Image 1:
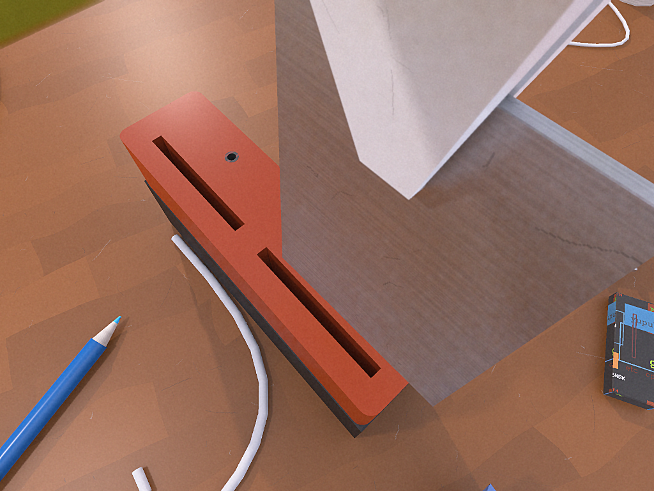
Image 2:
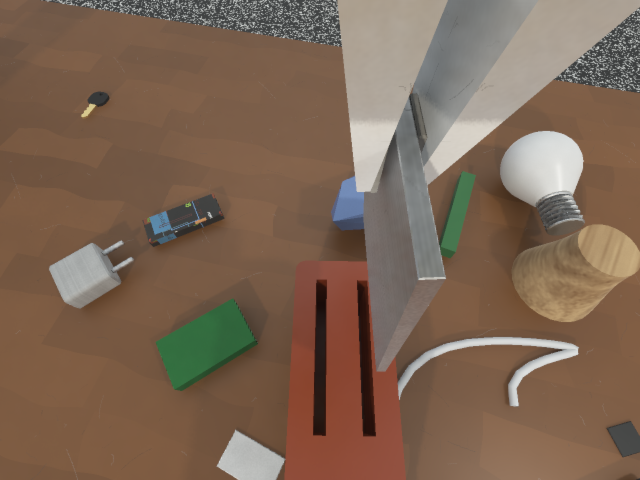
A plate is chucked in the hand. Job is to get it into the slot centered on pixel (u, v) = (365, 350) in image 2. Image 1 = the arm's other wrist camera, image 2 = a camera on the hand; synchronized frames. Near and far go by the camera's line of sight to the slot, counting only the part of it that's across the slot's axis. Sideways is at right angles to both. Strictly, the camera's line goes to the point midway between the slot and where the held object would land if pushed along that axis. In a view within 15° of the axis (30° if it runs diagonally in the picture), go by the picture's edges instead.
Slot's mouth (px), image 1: (314, 307)
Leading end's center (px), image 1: (354, 322)
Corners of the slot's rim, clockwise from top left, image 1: (256, 254), (266, 246), (381, 368), (370, 378)
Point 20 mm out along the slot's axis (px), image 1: (313, 289)
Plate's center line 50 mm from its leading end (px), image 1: (384, 240)
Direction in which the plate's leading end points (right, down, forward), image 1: [-0.07, 0.52, 0.85]
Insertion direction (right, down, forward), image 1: [-0.01, 0.46, 0.89]
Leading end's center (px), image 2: (373, 285)
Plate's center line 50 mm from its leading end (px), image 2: (381, 224)
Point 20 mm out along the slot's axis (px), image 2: (371, 341)
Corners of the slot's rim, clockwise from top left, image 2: (356, 280), (367, 280), (375, 436), (362, 436)
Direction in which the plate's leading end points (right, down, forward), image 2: [0.09, 0.47, 0.88]
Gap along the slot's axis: 31 mm
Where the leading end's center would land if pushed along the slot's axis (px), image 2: (364, 306)
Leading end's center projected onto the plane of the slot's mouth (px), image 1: (349, 346)
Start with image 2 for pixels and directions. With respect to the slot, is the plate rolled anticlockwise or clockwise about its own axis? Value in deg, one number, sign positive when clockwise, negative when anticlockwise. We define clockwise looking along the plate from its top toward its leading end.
-1
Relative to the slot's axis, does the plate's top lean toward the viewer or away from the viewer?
Toward
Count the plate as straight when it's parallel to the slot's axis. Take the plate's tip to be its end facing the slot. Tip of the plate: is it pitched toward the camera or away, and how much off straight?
Away, 3°
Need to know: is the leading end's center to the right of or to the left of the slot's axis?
Left
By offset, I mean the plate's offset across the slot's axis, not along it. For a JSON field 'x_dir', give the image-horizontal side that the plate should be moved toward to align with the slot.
right
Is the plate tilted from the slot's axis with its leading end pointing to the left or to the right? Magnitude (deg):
Right, 5°
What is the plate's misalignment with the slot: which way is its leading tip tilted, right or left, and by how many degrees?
Right, 5 degrees
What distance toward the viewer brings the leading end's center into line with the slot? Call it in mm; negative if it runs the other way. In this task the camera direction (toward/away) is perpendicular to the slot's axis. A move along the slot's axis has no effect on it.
+19
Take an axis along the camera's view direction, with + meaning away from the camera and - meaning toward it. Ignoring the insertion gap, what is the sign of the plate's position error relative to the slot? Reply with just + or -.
+
